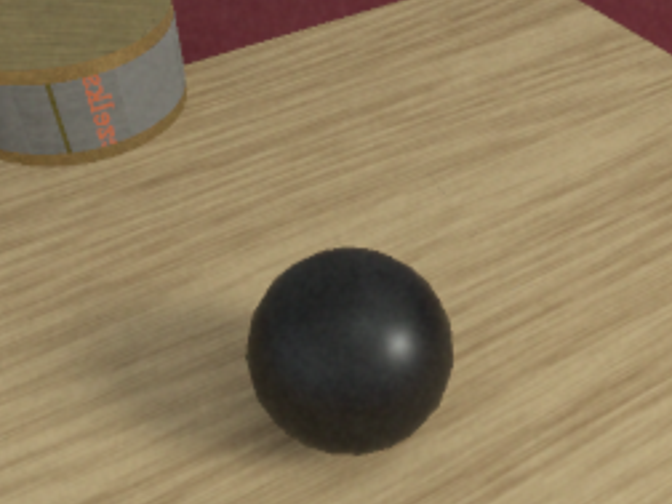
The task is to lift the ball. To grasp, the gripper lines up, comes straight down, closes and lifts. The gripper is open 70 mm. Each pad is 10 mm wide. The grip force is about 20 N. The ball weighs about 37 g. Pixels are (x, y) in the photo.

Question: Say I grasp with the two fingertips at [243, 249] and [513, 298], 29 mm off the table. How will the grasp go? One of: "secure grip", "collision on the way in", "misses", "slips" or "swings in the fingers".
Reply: slips
